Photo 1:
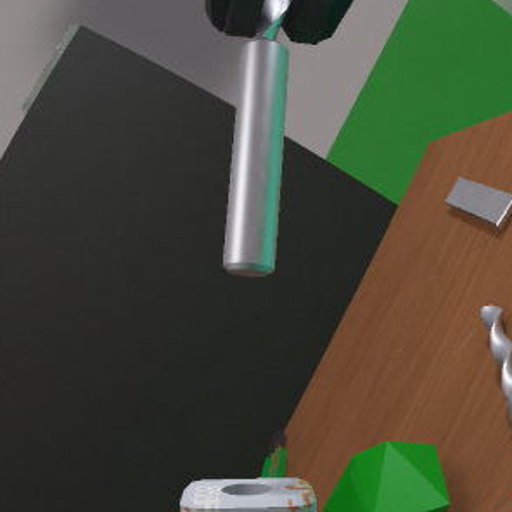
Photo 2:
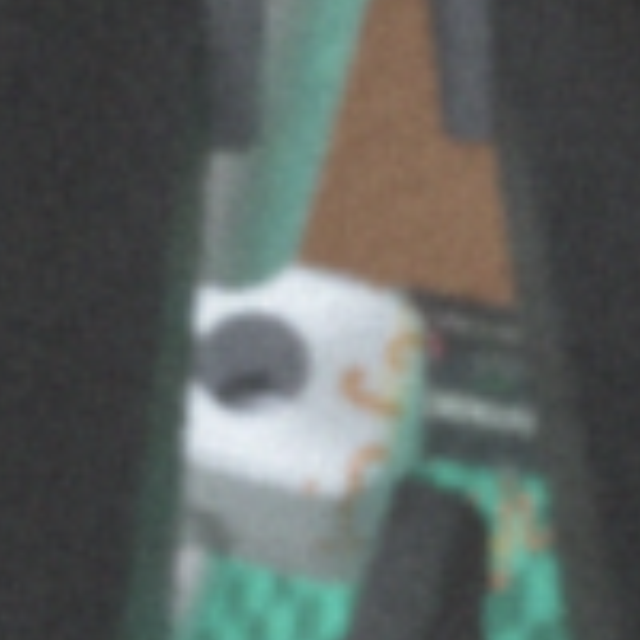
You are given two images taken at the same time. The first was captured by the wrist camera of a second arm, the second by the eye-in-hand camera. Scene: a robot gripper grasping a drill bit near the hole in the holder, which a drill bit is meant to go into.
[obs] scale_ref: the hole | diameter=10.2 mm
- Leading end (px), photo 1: x=248, y=272
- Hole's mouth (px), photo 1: x=246, y=489
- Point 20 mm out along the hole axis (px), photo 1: x=244, y=390
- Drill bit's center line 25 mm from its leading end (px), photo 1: x=257, y=149
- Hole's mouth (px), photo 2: x=252, y=362
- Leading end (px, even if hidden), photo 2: x=228, y=237
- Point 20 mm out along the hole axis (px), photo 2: x=241, y=287
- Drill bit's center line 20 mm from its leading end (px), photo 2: x=257, y=109
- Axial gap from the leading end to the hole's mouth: 43 mm
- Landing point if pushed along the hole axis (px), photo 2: x=253, y=406
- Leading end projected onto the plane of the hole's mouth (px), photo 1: x=254, y=493

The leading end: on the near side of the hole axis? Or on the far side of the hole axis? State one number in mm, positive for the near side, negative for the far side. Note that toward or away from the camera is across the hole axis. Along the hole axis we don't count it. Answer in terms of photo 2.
4

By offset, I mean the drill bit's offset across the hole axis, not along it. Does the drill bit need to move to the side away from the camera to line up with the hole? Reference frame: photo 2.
Yes

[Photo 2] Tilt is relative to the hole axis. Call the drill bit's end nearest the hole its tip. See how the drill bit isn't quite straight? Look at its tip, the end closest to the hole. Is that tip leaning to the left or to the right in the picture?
Left

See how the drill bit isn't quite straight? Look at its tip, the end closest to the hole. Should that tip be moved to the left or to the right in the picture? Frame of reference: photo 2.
Right

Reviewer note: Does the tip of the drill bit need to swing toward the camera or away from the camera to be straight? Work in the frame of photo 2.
The tip needs to swing 4° away from the camera.

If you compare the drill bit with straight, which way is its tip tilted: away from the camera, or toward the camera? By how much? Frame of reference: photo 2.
Toward the camera, 4 degrees
